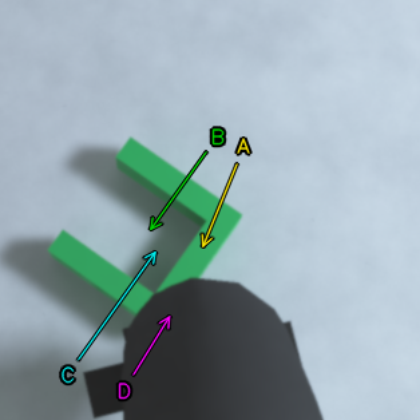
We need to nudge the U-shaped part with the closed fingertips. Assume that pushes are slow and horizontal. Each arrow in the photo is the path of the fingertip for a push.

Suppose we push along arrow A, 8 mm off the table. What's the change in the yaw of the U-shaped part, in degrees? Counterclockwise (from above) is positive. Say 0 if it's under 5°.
-17
